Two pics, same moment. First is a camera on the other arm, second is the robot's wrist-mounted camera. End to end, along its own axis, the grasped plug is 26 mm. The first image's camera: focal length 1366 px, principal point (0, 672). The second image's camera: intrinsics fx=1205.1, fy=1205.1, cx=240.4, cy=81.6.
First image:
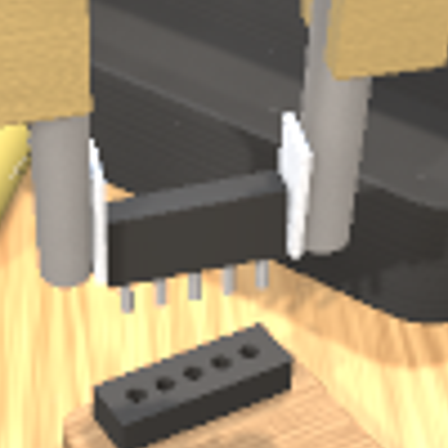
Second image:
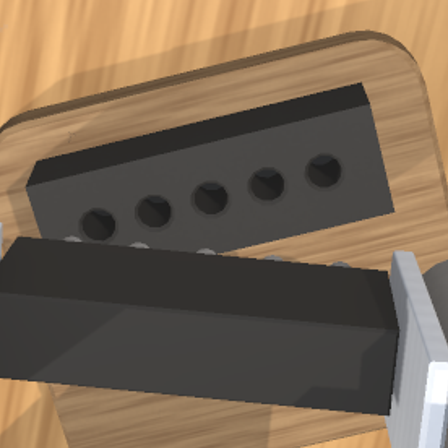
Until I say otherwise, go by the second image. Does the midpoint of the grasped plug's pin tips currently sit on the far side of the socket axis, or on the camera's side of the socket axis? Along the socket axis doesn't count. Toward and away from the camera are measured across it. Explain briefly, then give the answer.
The second image: leading end at (205, 261), socket at (211, 199)
The first image: leading end at (195, 297), socket at (193, 372)
Let g be the gap along the axis, d the offset away from the second image's camera, and s the offset to the right in the second image
s ≈ -0.5 mm
In the second image it looks 7.3 mm out along the axis: 0.37 g + 0.93 d = 7.3
In the first image it looks 17.3 mm out along the axis: 0.75 g - 0.64 d + 0.19 s = 17.3
Solving: g = 22.3 mm, d = -1.0 mm
=> camera's side
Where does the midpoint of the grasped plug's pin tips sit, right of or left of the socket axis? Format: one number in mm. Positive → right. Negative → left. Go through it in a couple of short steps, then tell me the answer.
Leading end at (205, 261), socket at (211, 199)
Gap along the axis ≈ 22.3 mm
Pushed straight in, it lands at (207, 192)
Its miss has a component of 3.5 px left
Scale that way ≈ 7.31 px/mm
Offset = 3.5 / 7.31 = 0.5 mm
=> -0.5
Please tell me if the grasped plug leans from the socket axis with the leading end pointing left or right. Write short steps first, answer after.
Leading end at (205, 261)
20 mm back along its center line: (190, 328)
If it were straight, that would be at (202, 343)
The difference has a component of 12.3 px left
At about 9.73 px/mm, that's 12.3 / 9.73 = 1.3 mm
Its back end leans asin(1.3 / 20) = 4° that way, so its leading end points right
=> right
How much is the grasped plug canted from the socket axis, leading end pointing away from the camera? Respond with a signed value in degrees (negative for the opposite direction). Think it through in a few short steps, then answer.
If it were straight, the grasped plug would be seen about 25° from end-on
It's seen about 20° from end-on
Its back end leans 25 - 20 = 5° towards the camera, so its leading end points away from the camera
=> 5
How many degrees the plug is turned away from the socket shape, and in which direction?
19° clockwise
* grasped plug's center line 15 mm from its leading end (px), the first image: (193, 241)
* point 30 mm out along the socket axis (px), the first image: (200, 273)
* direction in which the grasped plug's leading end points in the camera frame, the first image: [0.14, 0.64, 0.76]
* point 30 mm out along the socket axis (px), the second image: (208, 299)
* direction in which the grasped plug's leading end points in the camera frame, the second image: [0.05, -0.20, 0.98]
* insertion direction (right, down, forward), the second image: [-0.01, -0.28, 0.96]
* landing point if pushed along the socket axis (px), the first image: (190, 369)
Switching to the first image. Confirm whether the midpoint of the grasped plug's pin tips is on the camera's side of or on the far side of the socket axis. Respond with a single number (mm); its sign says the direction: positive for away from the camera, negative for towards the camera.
1.0
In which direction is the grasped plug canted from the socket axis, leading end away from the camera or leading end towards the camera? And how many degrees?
3 degrees towards
